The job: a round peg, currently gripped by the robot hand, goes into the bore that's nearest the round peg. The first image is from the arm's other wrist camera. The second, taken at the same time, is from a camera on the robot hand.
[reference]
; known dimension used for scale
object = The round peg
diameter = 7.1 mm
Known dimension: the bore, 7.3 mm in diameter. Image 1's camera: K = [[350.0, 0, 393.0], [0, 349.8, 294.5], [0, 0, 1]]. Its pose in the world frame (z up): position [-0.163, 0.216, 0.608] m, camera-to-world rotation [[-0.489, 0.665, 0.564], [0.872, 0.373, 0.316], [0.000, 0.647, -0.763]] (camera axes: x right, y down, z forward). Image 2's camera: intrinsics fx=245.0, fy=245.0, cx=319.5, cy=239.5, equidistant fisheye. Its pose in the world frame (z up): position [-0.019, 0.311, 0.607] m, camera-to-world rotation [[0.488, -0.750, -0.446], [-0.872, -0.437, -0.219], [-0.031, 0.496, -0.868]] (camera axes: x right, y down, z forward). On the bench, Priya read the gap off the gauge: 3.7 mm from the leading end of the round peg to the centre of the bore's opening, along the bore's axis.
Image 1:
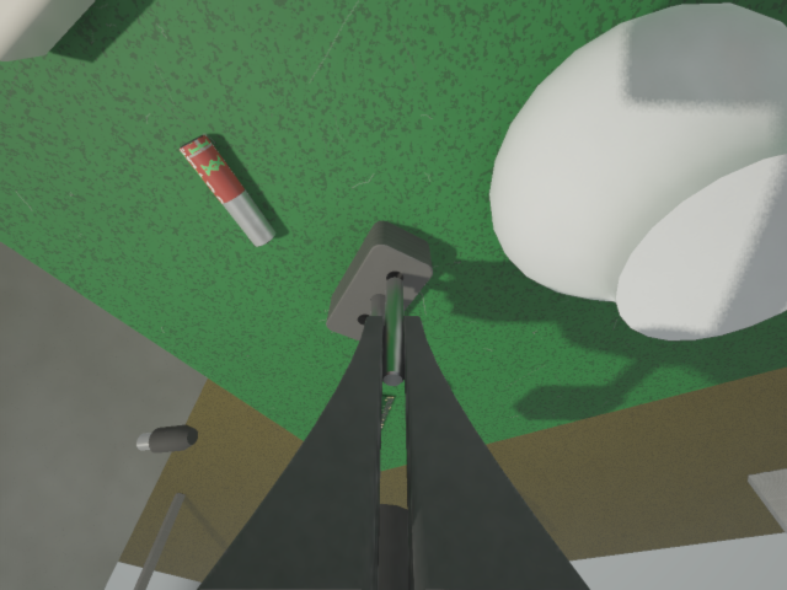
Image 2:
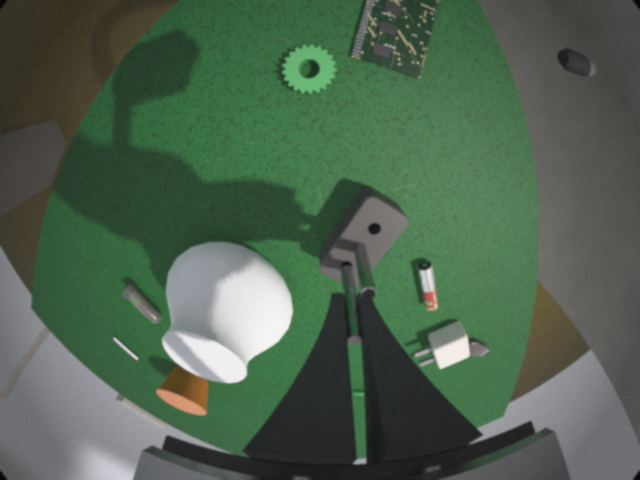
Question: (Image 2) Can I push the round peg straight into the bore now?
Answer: Yes. It's lined up and straight, so push it straight in.
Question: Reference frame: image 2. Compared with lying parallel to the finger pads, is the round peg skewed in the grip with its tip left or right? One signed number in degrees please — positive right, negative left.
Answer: -1
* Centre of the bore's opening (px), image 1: (394, 278)
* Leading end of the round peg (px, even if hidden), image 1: (394, 283)
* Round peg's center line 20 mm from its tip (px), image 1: (394, 316)
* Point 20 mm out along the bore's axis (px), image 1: (395, 310)
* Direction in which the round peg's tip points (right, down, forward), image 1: [0.02, -0.63, 0.77]
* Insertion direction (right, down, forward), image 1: [0.00, -0.65, 0.76]
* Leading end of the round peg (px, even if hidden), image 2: (346, 270)
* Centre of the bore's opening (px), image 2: (346, 266)
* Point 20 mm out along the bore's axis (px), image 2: (348, 289)
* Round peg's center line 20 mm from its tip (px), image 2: (349, 294)
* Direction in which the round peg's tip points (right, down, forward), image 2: [0.02, -0.51, 0.86]
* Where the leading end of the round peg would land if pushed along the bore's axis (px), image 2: (346, 266)
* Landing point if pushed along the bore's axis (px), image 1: (394, 278)
